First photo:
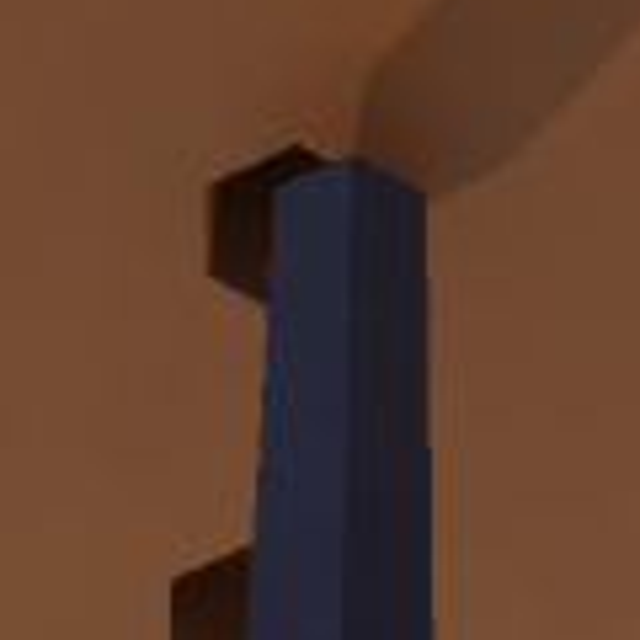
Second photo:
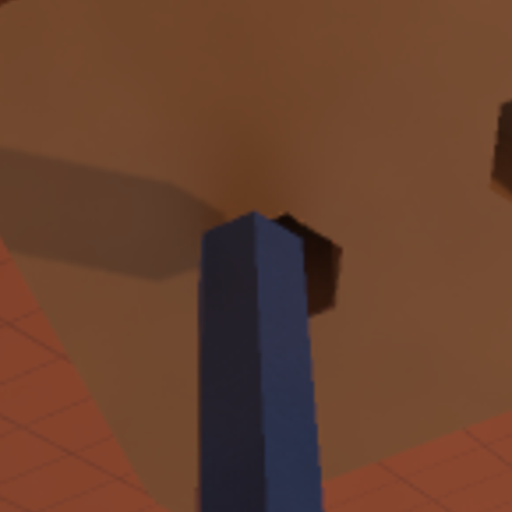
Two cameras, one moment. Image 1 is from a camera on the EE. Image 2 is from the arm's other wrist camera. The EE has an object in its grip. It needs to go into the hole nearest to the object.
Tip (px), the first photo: (349, 228)
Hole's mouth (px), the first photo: (296, 233)
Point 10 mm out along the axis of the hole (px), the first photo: (291, 326)
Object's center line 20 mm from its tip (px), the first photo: (344, 442)
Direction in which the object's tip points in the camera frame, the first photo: [0.05, -0.38, 0.92]
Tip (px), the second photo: (249, 261)
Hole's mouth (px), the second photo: (279, 272)
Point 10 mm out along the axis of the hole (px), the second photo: (279, 336)
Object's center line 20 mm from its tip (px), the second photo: (254, 393)
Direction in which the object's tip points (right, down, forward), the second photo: [0.01, -0.33, 0.94]
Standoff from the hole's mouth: 1.8 mm
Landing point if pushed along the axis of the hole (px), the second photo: (250, 250)
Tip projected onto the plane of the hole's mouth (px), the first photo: (349, 213)
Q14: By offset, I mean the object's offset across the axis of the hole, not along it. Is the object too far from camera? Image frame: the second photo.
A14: No
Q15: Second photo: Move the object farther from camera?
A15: Yes
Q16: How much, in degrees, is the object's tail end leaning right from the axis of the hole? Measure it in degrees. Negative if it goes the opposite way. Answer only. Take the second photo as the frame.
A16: 2
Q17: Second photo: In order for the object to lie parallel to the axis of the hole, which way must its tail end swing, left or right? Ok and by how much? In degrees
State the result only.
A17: 2 degrees left
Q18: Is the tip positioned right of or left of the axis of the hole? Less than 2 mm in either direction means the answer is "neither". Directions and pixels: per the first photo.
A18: Right
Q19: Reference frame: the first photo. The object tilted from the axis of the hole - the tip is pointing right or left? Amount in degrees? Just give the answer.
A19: 0 degrees
